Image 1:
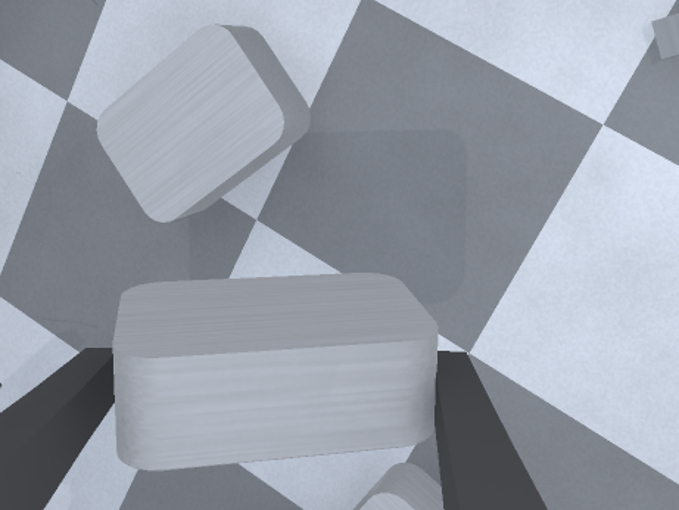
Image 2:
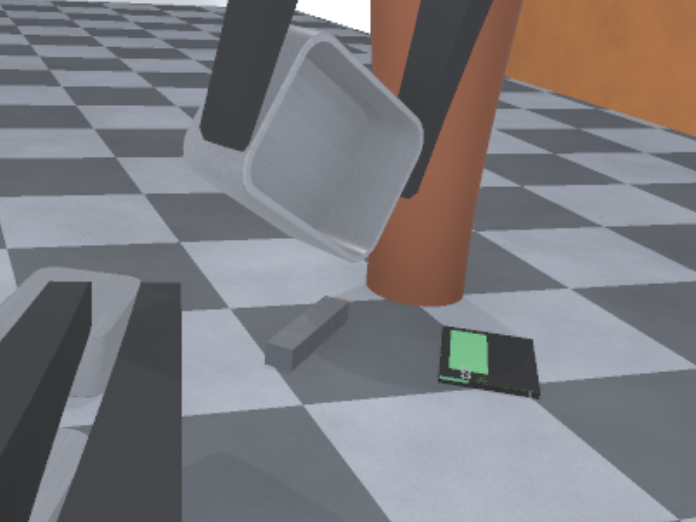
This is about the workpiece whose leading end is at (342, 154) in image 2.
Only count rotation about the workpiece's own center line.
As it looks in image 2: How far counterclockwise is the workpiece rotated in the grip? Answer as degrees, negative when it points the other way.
-14
